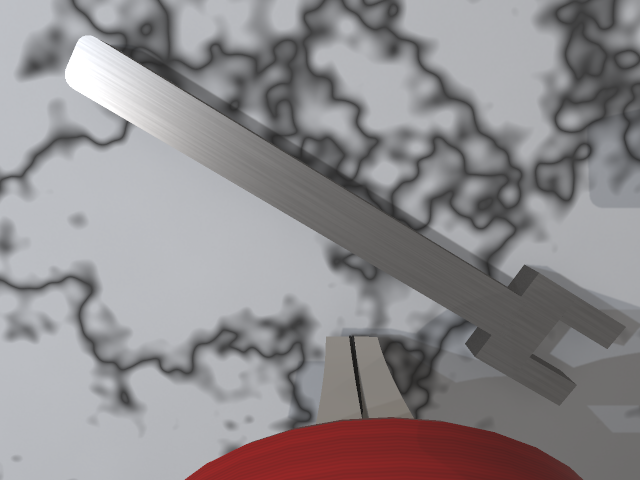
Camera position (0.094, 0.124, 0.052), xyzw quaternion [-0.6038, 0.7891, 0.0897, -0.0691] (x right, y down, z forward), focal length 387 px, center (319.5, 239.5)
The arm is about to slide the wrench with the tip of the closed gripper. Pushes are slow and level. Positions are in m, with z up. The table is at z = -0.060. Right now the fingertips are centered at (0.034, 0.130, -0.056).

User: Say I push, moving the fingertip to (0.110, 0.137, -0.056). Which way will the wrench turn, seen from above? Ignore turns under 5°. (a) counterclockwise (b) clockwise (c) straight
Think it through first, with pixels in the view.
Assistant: The push goes from (350, 353) to (255, 104).
In the view, it goes mostly up.
The center of mass is at (377, 236).
The push's line passes left of the center of mass.
Pushing up, left of the center of mass, turns it clockwise.
Answer: b

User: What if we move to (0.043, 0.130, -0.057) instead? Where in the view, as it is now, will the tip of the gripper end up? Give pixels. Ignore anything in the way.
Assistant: (342, 325)

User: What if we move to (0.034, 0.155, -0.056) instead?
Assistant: (273, 372)

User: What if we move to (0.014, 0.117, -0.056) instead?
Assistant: (405, 398)

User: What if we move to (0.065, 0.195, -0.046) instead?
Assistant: (96, 327)
